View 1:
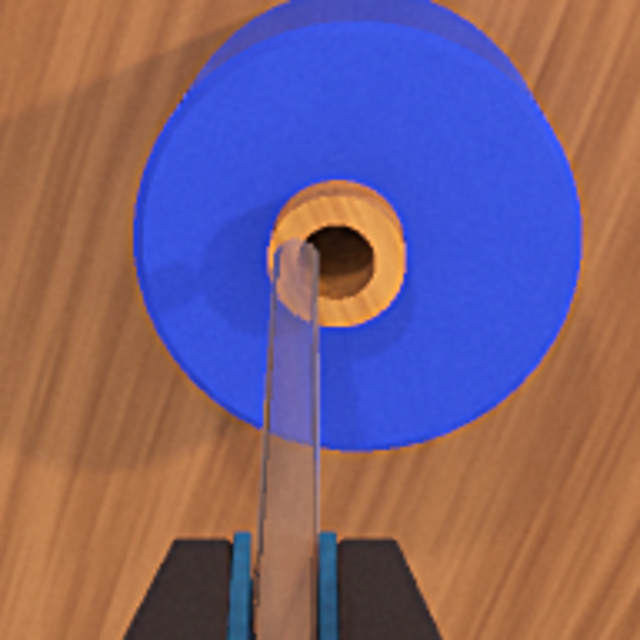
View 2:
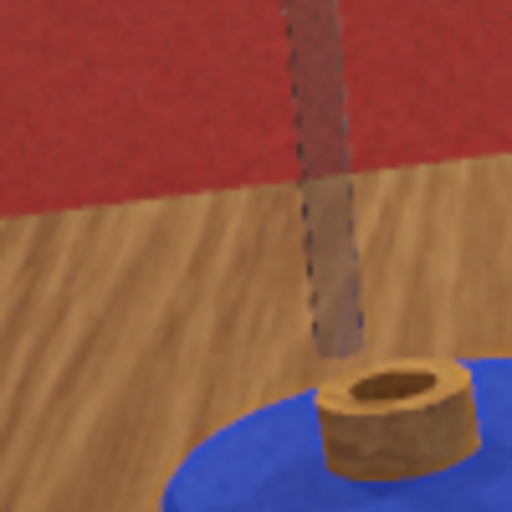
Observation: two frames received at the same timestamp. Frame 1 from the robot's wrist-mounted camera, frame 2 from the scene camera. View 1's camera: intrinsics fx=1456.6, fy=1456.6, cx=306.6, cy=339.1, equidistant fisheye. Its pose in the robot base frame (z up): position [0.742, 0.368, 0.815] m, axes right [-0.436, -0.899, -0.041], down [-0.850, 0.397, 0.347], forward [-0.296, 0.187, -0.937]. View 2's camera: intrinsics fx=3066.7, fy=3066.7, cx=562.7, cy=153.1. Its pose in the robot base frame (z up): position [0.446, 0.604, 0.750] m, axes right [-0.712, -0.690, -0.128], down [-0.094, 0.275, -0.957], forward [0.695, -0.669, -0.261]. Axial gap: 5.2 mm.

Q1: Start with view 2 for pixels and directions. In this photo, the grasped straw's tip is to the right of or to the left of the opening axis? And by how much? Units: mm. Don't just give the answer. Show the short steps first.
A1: Tip at [339, 347], opening at [393, 386]
Gap along the axis ≈ 5.2 mm
Pushed straight in, it lands at [346, 391]
Its miss has a component of 46.7 px left
Scale that way ≈ 9.01 px/mm
Offset = 46.7 / 9.01 = 5.2 mm
Answer: Left, 5.2 mm
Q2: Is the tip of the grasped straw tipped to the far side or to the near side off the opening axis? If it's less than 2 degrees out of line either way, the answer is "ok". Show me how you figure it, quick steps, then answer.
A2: If it were straight, the grasped straw would be seen about 72° from end-on
It's seen about 65° from end-on
Its back end leans 72 - 65 = 7° to the near side, so its tip points to the far side
Answer: Far side
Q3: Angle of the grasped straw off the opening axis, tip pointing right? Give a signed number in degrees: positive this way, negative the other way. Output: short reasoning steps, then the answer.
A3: Tip at [339, 347]
30 mm back along its center line: [318, 95]
If it were straight, that would be at [298, 86]
The difference has a component of 18.7 px right
At about 9.3 px/mm, that's 18.7 / 9.3 = 2.0 mm
Its back end leans asin(2.0 / 30) = 4° that way, so its tip points left
Answer: -4
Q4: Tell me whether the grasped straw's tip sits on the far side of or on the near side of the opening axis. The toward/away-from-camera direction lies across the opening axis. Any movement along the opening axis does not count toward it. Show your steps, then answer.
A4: View 2: tip at [339, 347], opening at [393, 386]
View 1: tip at [296, 259], opening at [336, 262]
Let g be the gap along the axis, d the offset away from view 2's camera, and s the offset to the right in view 2
s ≈ -5.2 mm
In view 2 it looks 5.2 mm out along the axis: 0.95 g + 0.33 d = 5.2
In view 1 it looks 0.0 mm out along the axis: 0.3 g - 0.94 d + 0.16 s = 0.0
Solving: g = 5.2 mm, d = 0.8 mm
Answer: Far side
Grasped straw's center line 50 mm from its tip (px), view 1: [289, 489]
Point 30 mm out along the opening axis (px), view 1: [330, 345]
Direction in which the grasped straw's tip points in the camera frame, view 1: [0.01, -0.48, 0.88]
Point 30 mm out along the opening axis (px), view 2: [353, 127]
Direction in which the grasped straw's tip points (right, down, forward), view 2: [0.05, 0.92, 0.38]
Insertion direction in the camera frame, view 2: [0.13, 0.96, 0.26]
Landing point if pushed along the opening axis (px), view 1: [298, 247]
